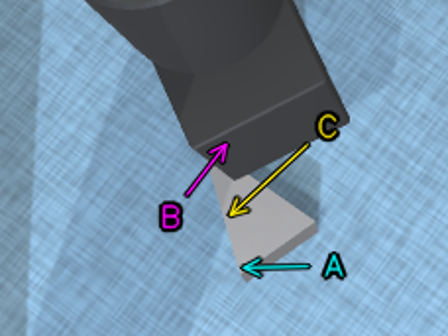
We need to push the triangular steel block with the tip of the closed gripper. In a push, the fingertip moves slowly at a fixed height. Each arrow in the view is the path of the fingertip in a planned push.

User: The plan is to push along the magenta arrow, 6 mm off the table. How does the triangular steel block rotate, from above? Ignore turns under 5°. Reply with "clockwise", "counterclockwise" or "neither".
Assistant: clockwise
